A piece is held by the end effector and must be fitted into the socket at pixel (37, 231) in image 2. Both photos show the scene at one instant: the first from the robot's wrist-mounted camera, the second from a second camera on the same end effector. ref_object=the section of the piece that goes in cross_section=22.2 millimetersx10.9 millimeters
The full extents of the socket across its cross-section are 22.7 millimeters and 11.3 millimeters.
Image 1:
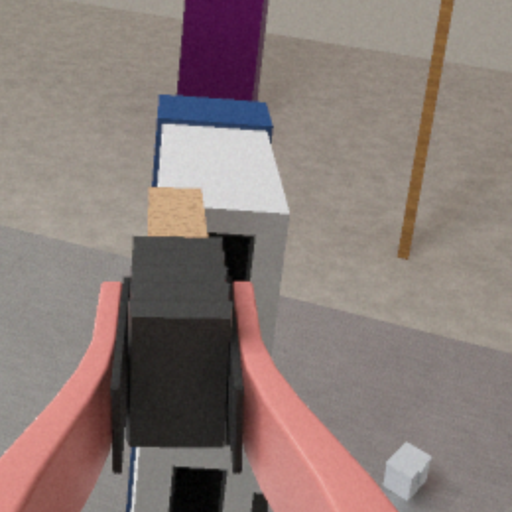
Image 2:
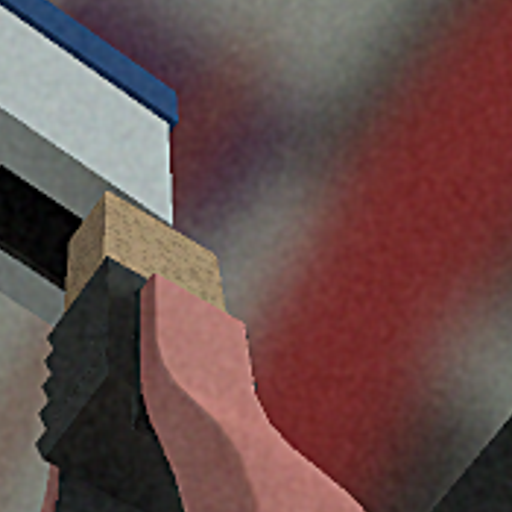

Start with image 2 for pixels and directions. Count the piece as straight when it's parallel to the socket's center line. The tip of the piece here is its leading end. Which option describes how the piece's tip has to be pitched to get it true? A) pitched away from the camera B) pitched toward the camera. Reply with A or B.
A

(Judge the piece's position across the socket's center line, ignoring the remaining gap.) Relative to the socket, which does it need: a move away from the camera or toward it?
away

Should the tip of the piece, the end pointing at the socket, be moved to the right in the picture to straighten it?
Yes

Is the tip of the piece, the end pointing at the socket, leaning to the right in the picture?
No

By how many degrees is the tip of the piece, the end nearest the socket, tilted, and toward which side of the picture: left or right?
2° to the left

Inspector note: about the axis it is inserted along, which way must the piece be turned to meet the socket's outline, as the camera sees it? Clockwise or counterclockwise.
clockwise

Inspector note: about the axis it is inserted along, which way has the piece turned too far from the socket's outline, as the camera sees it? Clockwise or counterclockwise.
counterclockwise

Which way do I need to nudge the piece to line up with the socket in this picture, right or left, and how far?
Left, 18.2 mm
